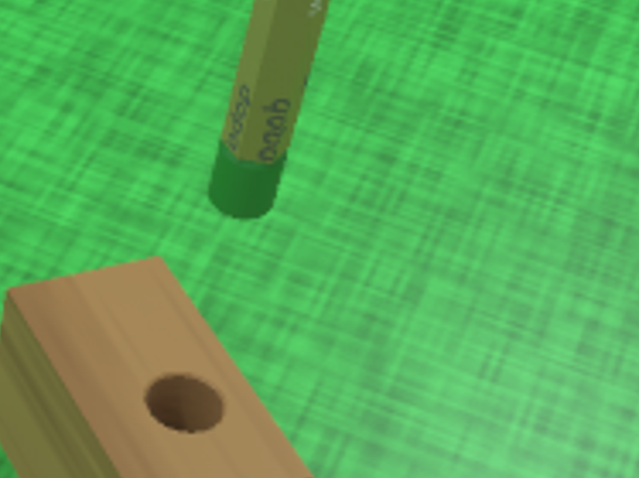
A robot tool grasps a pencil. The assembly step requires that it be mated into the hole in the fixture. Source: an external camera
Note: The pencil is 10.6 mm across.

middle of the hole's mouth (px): (185, 401)
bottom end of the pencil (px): (239, 201)
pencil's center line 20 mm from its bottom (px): (265, 101)
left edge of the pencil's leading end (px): (212, 195)
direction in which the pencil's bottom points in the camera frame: [-0.06, 0.69, 0.73]
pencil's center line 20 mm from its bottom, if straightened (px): (266, 101)
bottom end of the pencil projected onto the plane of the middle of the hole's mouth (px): (186, 398)
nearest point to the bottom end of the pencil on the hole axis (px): (238, 205)
